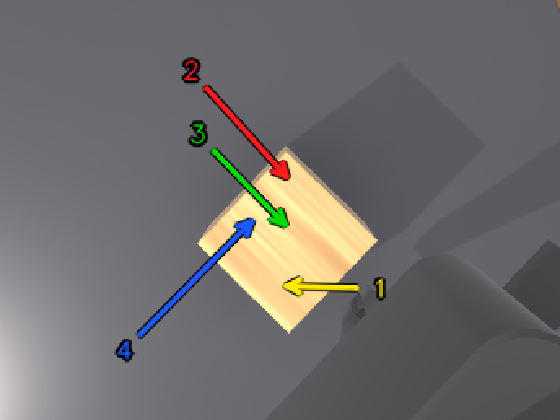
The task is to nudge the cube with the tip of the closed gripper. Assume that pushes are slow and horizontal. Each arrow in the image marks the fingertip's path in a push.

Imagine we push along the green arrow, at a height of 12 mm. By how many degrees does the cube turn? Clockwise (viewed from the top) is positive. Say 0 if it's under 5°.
0
